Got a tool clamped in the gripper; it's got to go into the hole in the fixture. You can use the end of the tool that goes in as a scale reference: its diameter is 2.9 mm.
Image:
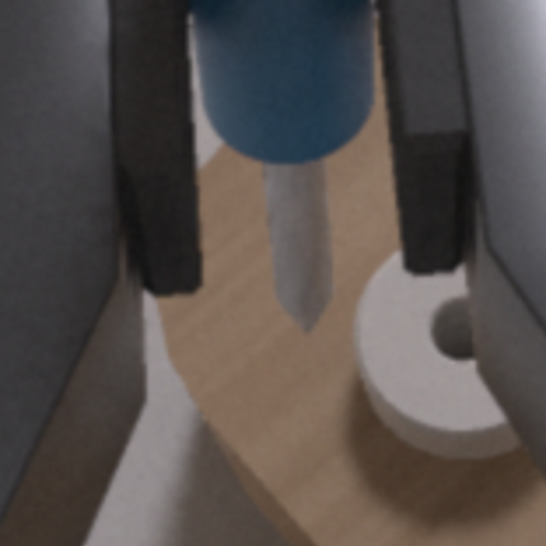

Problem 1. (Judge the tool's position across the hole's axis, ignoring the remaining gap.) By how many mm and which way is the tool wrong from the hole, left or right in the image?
8.0 mm left
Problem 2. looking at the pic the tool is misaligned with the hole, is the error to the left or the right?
to the left
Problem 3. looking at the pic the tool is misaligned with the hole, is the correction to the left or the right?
to the right
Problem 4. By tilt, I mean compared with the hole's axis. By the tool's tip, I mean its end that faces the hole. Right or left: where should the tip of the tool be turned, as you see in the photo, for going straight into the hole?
right
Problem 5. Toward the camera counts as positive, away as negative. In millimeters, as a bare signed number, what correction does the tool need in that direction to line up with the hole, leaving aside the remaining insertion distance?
-1.2
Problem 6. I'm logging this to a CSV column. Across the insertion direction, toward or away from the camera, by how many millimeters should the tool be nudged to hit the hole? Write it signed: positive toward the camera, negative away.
-1.2
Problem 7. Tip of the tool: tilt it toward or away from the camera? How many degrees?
Away, 6°
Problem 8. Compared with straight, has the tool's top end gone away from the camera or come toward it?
Away
